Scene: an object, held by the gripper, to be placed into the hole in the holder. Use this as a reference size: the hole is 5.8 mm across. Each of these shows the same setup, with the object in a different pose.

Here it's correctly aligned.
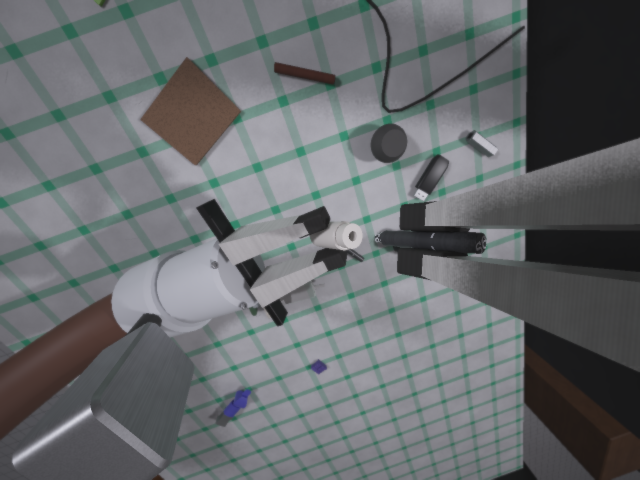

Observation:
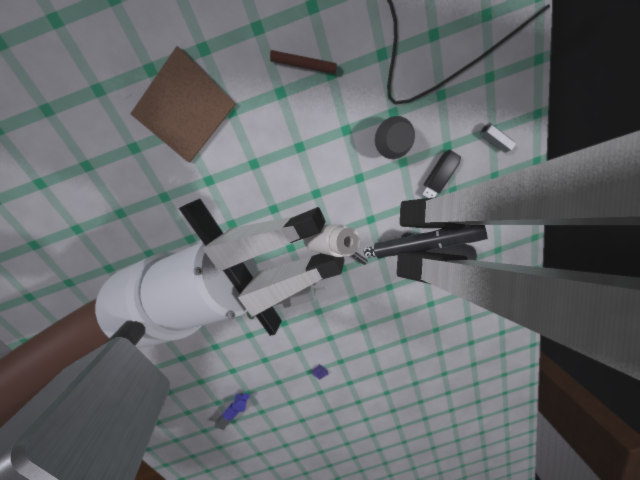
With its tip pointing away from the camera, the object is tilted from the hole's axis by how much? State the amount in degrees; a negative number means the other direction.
-28
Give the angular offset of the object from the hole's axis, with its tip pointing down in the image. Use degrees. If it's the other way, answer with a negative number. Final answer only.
19
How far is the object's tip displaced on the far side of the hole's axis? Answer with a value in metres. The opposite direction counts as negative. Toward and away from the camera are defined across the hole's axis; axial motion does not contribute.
0.0027
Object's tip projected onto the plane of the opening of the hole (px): (351, 250)
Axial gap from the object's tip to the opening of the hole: 0.0112 m

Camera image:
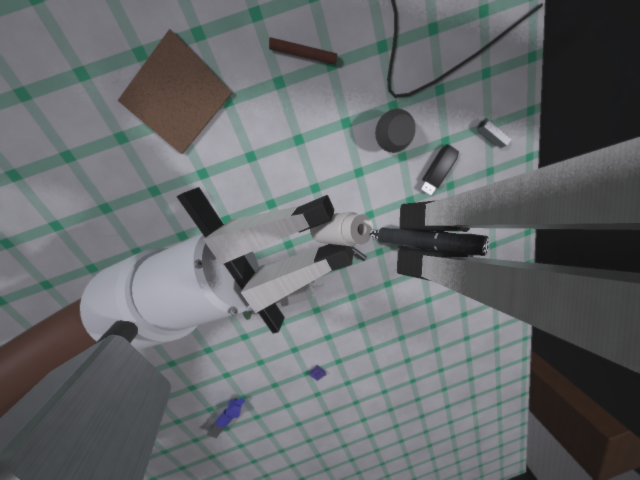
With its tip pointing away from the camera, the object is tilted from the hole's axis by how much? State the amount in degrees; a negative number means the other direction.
-9
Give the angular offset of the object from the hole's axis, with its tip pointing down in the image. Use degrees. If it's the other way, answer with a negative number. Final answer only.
-3
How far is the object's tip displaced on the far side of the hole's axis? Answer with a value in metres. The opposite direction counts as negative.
0.0055
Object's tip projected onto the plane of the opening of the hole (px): (370, 234)
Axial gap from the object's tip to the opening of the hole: 0.0017 m

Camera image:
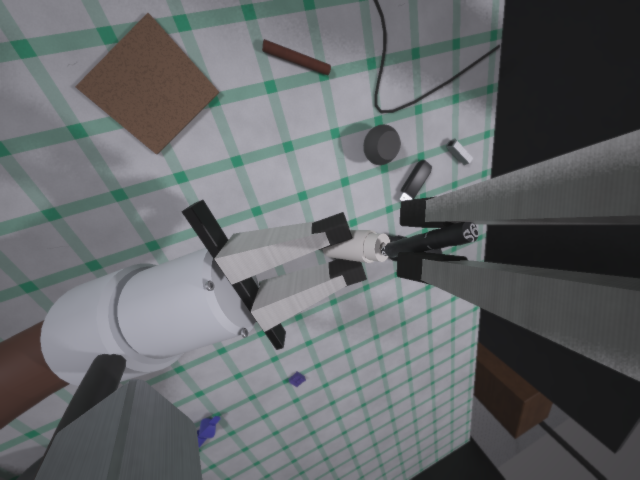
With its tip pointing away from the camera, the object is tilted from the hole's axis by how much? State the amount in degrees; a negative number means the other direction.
25
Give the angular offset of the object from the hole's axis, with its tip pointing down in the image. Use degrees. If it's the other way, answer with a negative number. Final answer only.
11
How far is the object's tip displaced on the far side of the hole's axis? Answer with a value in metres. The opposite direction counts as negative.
0.0003
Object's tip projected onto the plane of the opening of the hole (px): (383, 251)
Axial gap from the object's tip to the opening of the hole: 0.0012 m

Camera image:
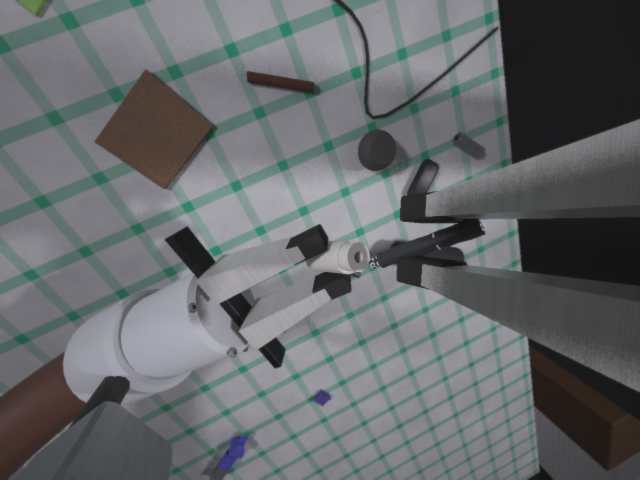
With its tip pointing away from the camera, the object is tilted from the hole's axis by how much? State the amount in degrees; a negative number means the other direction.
-12
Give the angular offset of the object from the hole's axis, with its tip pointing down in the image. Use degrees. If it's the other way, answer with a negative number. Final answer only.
19
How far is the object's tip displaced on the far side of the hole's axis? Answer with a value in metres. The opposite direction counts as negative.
0.0049
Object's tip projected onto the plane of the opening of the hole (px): (366, 263)
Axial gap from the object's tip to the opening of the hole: 0.0034 m

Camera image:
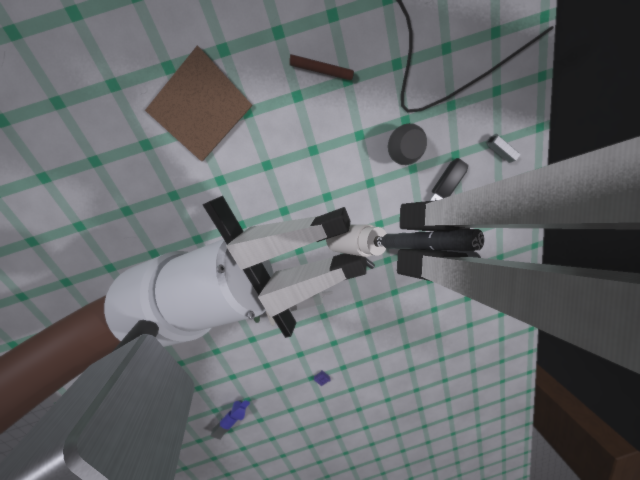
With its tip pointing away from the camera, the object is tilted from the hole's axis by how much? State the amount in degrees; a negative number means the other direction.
5
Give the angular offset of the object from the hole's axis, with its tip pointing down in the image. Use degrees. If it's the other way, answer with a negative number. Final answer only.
3
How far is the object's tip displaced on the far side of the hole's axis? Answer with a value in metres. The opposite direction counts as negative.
0.0000
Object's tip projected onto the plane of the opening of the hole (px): (377, 241)
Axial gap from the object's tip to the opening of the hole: 0.0018 m

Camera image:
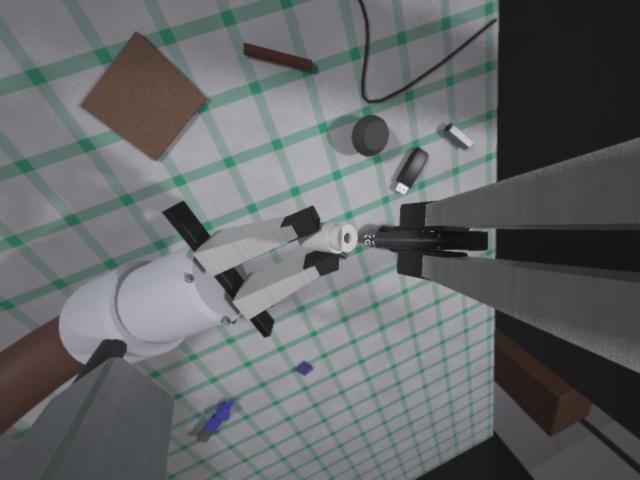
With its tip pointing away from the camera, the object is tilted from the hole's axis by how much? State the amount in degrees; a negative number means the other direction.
-18
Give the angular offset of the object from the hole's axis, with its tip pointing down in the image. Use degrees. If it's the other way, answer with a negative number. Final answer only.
2
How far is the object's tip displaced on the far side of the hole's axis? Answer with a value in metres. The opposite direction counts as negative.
-0.0016
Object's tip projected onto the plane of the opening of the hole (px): (345, 238)
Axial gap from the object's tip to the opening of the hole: 0.0140 m

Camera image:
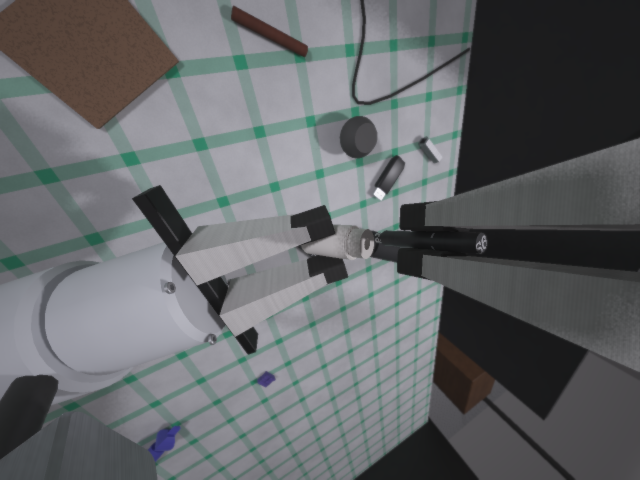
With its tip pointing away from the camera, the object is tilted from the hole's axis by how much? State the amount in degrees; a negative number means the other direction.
20
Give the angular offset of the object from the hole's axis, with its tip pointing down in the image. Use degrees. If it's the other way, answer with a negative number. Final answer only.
1
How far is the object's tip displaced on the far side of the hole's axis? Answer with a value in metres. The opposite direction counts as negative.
0.0069
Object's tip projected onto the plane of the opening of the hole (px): (374, 237)
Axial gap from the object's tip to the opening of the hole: 0.0020 m
